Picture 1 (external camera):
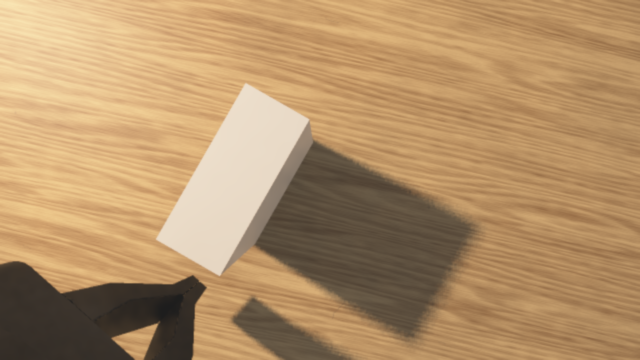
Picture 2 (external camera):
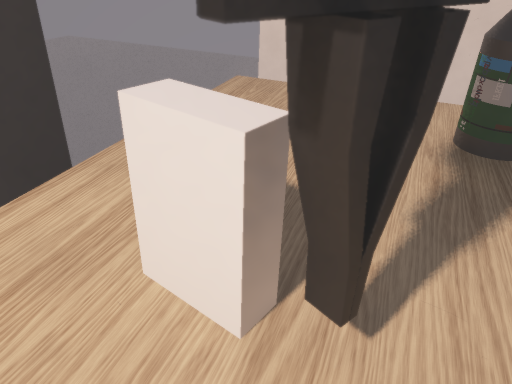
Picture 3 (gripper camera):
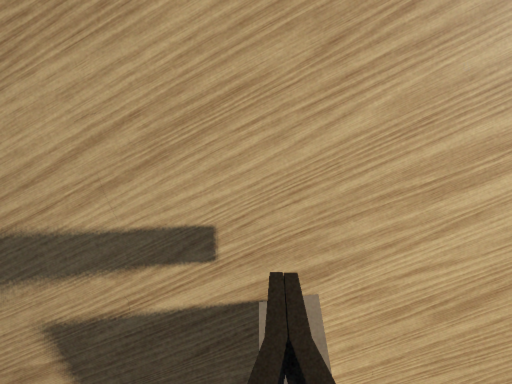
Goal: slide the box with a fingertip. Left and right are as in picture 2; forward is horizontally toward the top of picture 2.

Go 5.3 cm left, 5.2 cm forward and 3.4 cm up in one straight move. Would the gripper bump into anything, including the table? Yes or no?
Yes
